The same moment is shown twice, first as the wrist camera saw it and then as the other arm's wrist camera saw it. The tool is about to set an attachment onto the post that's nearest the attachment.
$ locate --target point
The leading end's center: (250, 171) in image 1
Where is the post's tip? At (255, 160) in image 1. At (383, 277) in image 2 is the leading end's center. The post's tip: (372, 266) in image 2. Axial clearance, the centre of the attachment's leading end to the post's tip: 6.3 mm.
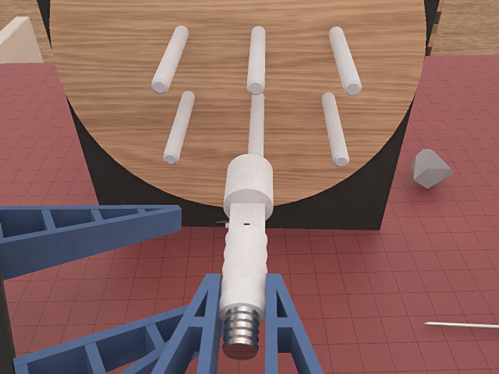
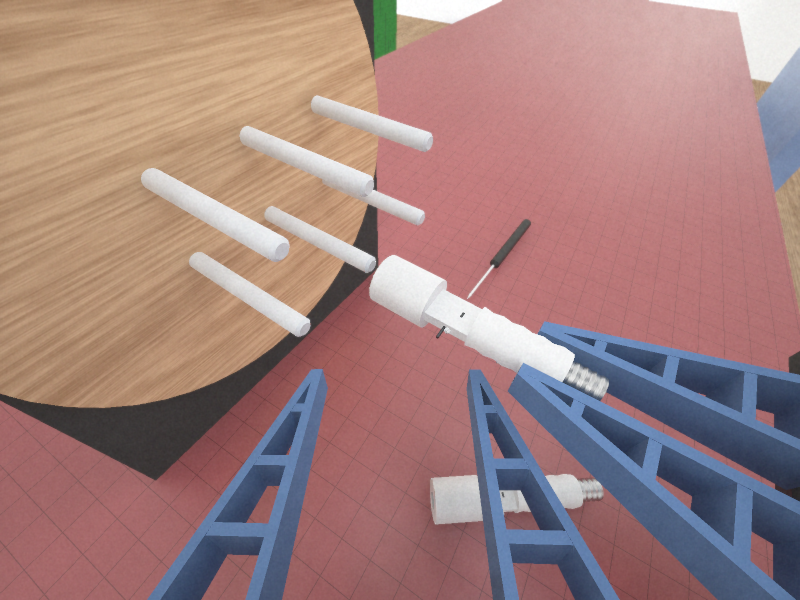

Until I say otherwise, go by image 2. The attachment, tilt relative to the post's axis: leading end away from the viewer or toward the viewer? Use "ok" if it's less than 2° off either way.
ok
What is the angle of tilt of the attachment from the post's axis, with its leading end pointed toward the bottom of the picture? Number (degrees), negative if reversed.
0
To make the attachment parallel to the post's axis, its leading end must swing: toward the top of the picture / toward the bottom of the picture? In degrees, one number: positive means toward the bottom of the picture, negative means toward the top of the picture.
0
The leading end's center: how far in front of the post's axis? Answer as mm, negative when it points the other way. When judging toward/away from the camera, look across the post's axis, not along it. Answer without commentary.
0.7
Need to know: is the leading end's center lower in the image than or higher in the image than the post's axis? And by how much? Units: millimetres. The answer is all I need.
Lower, 1.8 mm
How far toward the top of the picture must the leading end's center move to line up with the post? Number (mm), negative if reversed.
1.8
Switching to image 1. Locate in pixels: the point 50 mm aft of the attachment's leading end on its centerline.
(244, 277)
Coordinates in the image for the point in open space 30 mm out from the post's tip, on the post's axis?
(253, 213)
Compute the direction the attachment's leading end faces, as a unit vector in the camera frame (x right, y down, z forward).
[0.04, -0.65, 0.76]
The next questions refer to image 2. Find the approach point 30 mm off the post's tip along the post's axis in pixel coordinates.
(446, 304)
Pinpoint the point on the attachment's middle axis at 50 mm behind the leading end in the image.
(520, 350)
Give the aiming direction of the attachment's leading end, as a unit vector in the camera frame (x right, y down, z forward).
[-0.83, -0.45, 0.33]
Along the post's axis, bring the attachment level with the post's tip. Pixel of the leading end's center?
(369, 270)
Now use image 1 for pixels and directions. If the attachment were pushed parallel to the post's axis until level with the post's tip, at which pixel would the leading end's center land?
(250, 161)
